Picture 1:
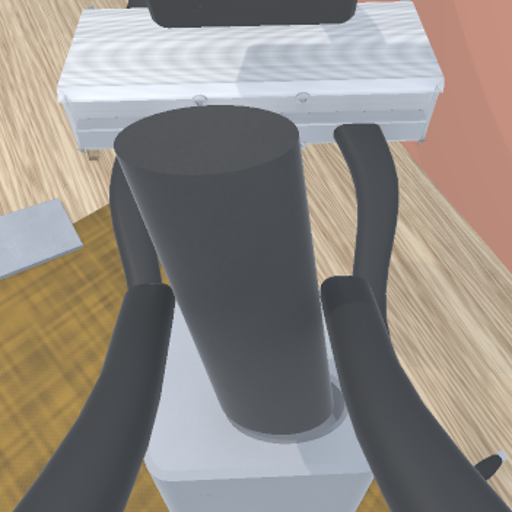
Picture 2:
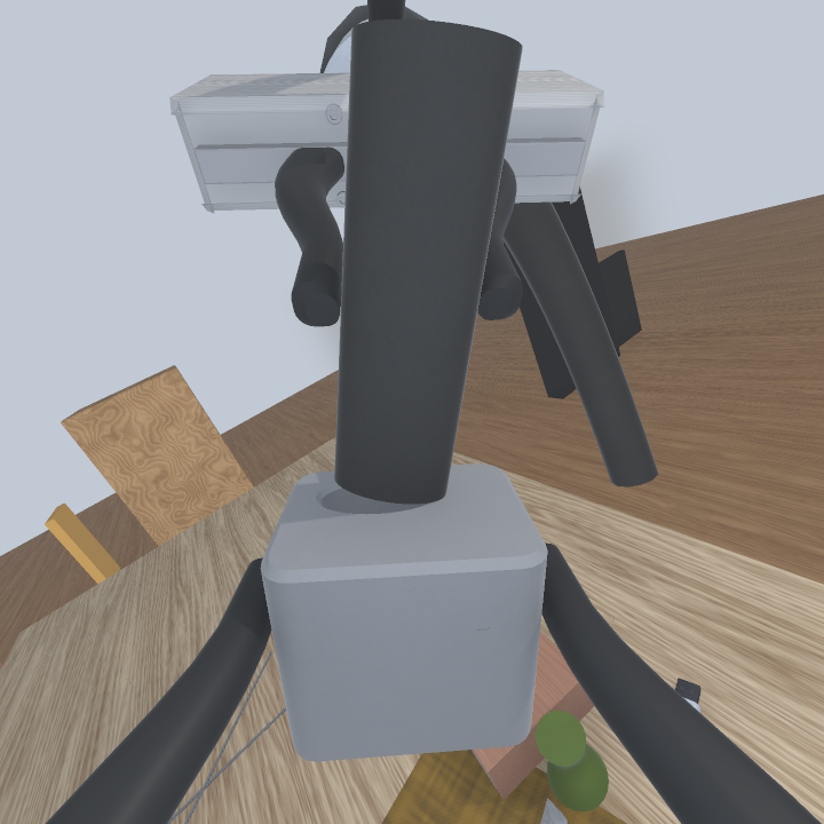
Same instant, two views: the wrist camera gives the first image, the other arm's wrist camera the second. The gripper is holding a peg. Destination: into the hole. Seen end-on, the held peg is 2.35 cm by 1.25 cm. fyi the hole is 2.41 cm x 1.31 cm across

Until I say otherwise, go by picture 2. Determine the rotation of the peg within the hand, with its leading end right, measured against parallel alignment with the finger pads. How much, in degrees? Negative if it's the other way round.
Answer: -8
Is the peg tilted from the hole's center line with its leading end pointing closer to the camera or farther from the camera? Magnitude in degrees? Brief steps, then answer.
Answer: If it were straight, the peg would be seen about 61° from end-on
It's seen about 56° from end-on
Its rear end leans 61 - 56 = 5° closer to the camera, so its leading end points farther from the camera
So: 5 degrees farther
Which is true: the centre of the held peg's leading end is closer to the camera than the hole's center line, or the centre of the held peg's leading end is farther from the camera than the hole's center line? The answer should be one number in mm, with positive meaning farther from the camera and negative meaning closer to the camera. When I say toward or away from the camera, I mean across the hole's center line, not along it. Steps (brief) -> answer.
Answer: Picture 2: leading end at [390, 484], hole at [379, 493]
Picture 1: leading end at [275, 400], hole at [286, 401]
Let g be the gap along the axis, d the offset away from picture 2's camera, and s the offset to the right in picture 2
s ≈ 2.4 mm
In picture 2 it looks 1.7 mm out along the axis: 0.86 g + 0.5 d - 0.01 s = 1.7
In picture 1 it looks -0.1 mm out along the axis: 0.31 g - 0.93 d - 0.21 s = -0.1
Solving: g = 1.9 mm, d = 0.2 mm
So: 0.2
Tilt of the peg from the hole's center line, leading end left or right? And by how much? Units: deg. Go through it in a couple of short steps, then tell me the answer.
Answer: Leading end at [390, 484]
50 mm back along its center line: [417, 220]
If it were straight, that would be at [376, 220]
The difference has a component of 39.6 px right
At about 6.12 px/mm, that's 39.6 / 6.12 = 6.5 mm
Its rear end leans asin(6.5 / 50) = 7° that way, so its leading end points left
So: 7 degrees left
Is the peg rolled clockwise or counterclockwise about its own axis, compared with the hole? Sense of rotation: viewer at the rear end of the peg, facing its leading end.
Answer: Clockwise
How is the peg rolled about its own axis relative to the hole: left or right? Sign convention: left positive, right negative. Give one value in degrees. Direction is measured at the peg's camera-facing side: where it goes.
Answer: 9
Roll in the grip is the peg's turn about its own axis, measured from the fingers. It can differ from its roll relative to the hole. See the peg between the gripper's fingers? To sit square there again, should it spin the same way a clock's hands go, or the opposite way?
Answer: It should spin the opposite way to a clock's hands, by 10°.
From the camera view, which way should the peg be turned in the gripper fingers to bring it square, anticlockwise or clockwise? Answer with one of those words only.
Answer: anticlockwise
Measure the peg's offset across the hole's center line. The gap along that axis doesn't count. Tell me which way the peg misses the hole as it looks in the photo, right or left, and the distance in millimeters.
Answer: Right, 2.4 millimeters
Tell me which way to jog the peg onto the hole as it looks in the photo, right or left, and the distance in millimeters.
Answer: Left, 2.4 millimeters
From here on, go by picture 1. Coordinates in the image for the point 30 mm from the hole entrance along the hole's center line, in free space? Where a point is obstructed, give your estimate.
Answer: [292, 338]
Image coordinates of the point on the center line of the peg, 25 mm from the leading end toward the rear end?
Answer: [258, 336]
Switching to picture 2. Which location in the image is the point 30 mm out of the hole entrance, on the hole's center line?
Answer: [369, 350]
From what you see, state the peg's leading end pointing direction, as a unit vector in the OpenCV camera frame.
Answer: [-0.11, 0.90, 0.41]
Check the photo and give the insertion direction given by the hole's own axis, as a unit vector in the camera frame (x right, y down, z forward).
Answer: [0.03, 0.94, 0.34]
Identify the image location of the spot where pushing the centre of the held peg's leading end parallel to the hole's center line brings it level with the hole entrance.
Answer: [390, 492]
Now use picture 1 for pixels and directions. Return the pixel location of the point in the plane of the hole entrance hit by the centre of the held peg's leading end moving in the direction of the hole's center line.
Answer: [275, 403]
